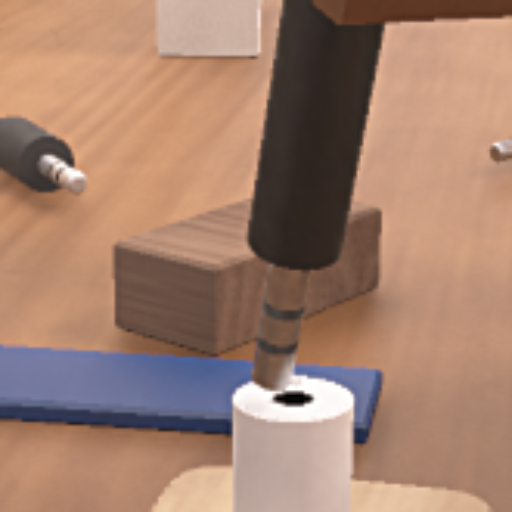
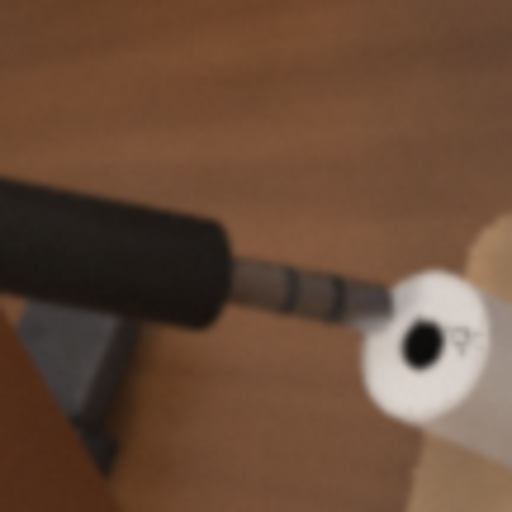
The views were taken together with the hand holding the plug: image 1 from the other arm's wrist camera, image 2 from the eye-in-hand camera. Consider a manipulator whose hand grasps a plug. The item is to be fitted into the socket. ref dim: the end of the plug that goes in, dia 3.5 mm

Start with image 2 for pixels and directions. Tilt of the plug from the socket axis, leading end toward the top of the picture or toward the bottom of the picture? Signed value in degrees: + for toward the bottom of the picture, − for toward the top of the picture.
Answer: -13
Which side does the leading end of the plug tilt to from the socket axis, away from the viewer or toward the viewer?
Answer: toward
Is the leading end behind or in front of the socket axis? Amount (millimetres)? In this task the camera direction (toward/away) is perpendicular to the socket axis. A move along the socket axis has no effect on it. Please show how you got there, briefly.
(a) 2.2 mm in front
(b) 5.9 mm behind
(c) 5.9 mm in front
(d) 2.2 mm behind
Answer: Image 2: leading end at (385, 309), socket at (423, 345)
Image 1: leading end at (270, 383), socket at (293, 398)
Let g be the gap along the axis, d the offset away from image 2's camera, and s the offset downward in image 2
s ≈ -1.1 mm
In image 2 it looks 3.0 mm out along the axis: 0.7 g + 0.71 d = 3.0
In image 1 it looks 1.3 mm out along the axis: 0.93 g - 0.34 d - 0.16 s = 1.3
Solving: g = 2.0 mm, d = 2.2 mm
Final answer: d
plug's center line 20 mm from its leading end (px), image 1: (305, 179)
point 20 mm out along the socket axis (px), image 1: (296, 174)
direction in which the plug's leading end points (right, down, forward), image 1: [-0.16, 0.80, 0.58]
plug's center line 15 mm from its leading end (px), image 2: (189, 271)
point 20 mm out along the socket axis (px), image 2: (204, 244)
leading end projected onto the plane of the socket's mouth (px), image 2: (406, 319)
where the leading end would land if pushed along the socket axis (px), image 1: (270, 405)
